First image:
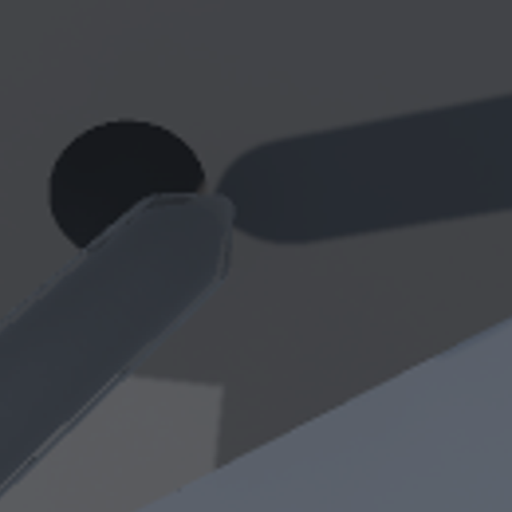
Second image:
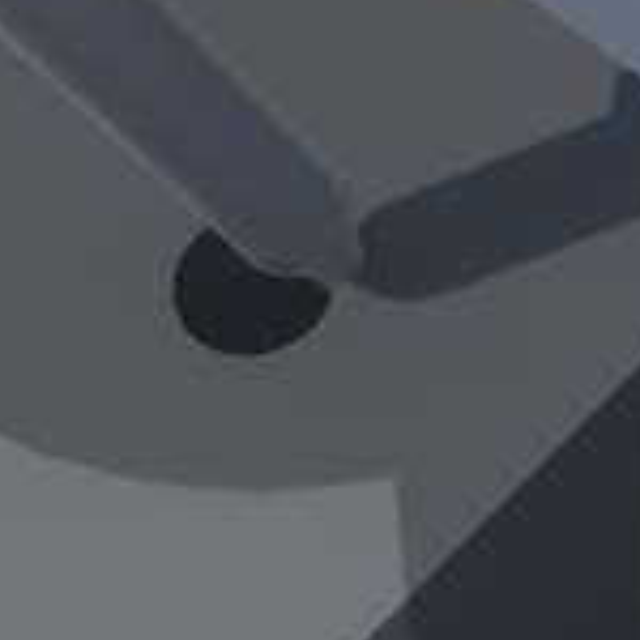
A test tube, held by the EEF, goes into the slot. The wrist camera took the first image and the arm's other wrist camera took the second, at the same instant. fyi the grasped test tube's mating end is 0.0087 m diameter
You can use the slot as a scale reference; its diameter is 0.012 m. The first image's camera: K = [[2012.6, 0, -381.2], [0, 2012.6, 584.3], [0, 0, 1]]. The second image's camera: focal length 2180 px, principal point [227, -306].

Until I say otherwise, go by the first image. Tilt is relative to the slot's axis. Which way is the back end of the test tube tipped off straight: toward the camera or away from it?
The back end is tipped away from the camera.
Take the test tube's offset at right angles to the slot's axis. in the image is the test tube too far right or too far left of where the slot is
too far right
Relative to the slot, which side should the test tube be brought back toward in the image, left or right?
Left
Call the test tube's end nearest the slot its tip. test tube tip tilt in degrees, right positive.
20
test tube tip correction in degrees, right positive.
-20
